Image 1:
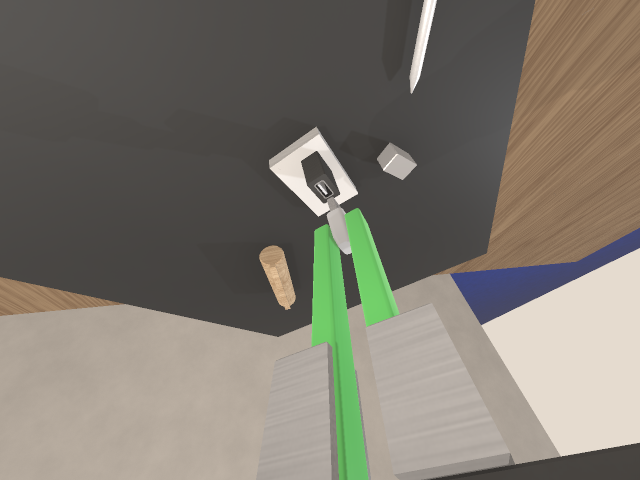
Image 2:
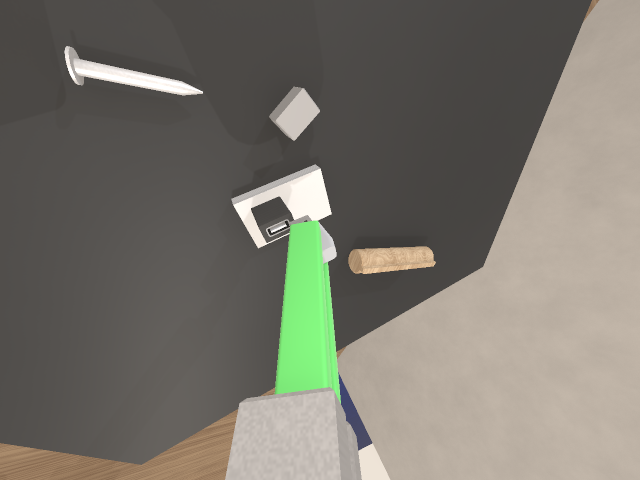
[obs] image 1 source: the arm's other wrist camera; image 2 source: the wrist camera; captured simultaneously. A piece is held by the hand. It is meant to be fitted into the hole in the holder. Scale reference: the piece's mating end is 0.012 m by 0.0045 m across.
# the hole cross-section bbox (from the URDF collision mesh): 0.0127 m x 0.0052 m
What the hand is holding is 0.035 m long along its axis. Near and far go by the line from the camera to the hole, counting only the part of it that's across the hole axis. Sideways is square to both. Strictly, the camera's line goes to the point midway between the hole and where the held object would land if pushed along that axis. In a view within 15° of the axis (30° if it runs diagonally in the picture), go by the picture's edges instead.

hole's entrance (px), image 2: [278, 228]
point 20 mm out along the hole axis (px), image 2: [289, 247]
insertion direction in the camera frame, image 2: [-0.43, -0.54, 0.72]
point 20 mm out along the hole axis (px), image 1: [331, 213]
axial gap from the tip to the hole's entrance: 2 mm
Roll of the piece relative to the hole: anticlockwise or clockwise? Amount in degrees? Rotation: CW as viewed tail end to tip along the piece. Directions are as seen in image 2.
clockwise, 2°
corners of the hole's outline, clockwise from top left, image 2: [266, 229], [287, 220], [290, 226], [270, 236]
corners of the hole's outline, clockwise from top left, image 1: [315, 185], [322, 180], [332, 193], [325, 197]
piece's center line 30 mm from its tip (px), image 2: [319, 250]
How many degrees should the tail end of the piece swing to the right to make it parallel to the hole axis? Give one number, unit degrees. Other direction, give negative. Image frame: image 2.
0
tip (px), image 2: [299, 221]
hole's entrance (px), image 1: [324, 189]
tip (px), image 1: [333, 203]
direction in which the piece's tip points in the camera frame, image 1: [-0.22, -0.78, 0.59]
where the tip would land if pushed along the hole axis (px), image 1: [333, 201]
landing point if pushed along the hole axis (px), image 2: [298, 220]
